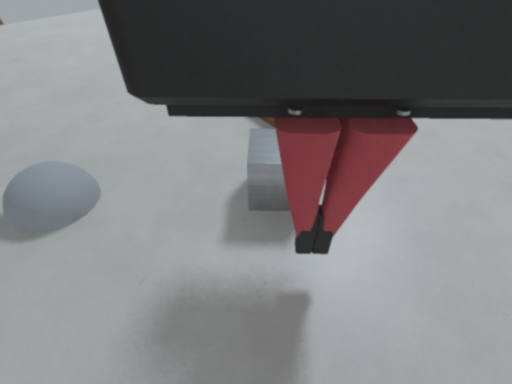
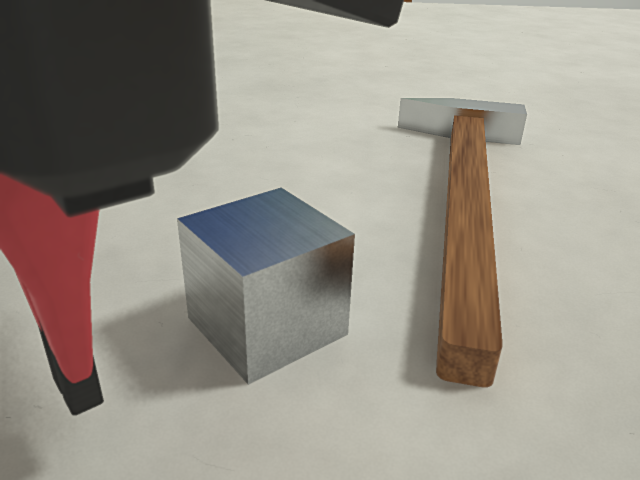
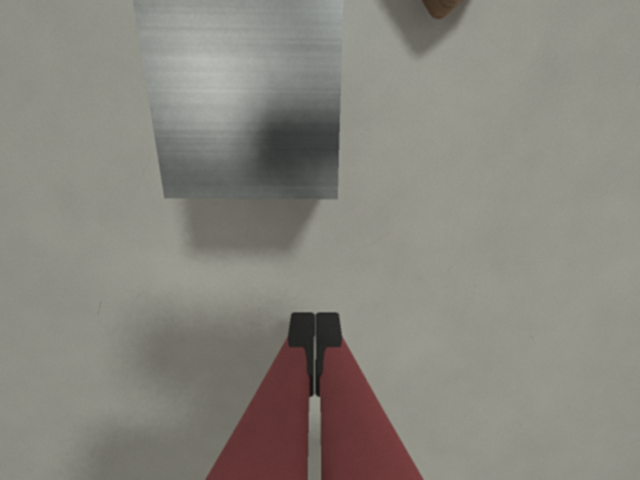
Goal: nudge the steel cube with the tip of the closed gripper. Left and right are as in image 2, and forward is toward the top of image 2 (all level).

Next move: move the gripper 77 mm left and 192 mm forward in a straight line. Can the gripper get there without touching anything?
No
